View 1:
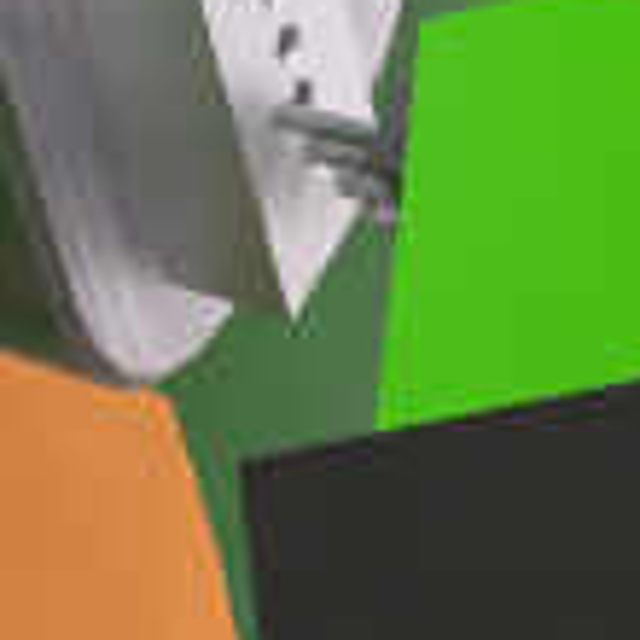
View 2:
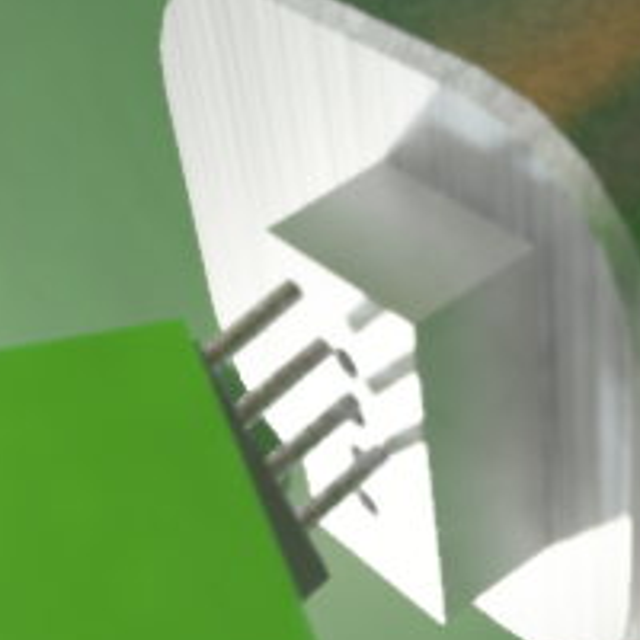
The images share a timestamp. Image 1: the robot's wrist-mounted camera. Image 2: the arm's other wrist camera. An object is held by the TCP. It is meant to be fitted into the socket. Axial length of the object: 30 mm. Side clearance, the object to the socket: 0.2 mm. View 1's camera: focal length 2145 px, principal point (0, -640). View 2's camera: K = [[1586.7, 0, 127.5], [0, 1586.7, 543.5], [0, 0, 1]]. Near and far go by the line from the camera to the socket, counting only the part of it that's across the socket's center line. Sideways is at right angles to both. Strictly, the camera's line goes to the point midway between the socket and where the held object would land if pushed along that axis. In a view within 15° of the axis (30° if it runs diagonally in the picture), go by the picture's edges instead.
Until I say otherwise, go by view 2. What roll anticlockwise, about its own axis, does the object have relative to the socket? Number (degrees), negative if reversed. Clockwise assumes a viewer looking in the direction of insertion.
22
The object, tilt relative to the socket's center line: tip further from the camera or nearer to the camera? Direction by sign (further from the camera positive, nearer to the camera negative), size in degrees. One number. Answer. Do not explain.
1
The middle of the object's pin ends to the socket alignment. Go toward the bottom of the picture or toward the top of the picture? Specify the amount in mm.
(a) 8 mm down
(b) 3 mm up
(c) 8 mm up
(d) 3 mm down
d
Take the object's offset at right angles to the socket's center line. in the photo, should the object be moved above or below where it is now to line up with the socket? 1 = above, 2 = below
2
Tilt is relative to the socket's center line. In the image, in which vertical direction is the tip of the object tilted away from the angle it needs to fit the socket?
Up
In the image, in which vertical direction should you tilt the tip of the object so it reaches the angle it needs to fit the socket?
Down
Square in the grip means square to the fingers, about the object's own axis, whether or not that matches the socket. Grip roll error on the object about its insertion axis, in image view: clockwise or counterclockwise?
counterclockwise
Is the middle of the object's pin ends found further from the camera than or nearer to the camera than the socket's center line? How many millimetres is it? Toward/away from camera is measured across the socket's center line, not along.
4 mm nearer
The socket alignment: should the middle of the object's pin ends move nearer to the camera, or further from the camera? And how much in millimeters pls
4 mm further
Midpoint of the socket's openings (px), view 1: (295, 71)
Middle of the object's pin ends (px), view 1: (328, 165)
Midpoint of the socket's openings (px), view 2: (357, 436)
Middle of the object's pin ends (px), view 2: (339, 372)
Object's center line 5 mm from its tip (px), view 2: (271, 431)
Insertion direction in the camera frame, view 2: [0.81, -0.53, 0.25]
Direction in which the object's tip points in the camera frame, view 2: [0.73, -0.63, 0.27]
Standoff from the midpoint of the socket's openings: 1 mm
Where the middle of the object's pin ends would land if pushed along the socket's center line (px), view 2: (351, 364)
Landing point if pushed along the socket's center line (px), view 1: (314, 162)
